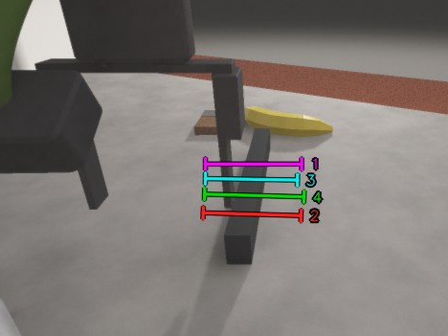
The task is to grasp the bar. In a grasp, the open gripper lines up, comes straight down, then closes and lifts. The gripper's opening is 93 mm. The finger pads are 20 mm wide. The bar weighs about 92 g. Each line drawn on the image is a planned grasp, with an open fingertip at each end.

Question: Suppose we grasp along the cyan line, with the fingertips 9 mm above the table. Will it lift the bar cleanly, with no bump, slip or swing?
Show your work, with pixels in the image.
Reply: Open fingertips: (205, 178) and (297, 180)
Way in: clear.
The fingers overlap it by 18 mm from their tips.
Width at the pads: 17 mm
Once gripped, the pads press on it head-on.
Weight: about 92 g
Center of mass: (253, 178), 7 mm horizontally from the middle of where it's gripped
The pads can hold that.
Answer: Yes
